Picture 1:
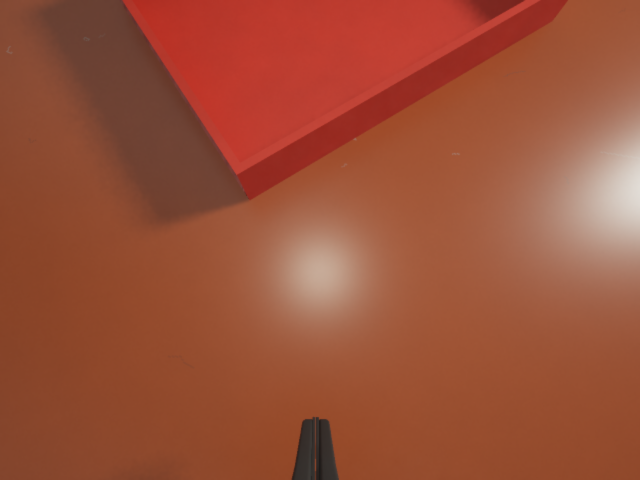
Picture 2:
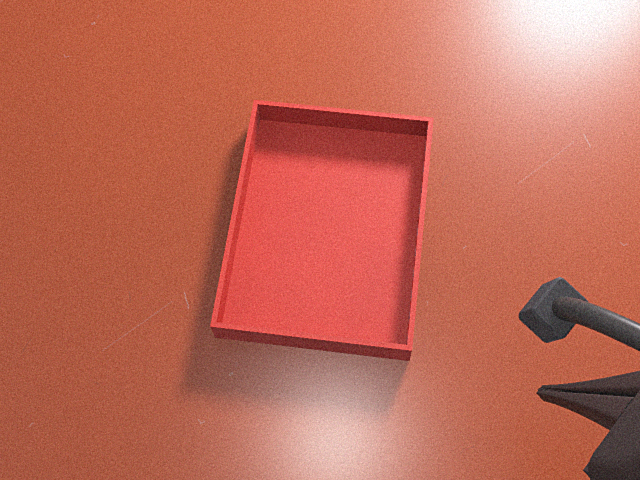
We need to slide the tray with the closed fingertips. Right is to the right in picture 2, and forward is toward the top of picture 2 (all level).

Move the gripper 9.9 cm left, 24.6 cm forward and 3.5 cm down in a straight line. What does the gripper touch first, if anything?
The tray
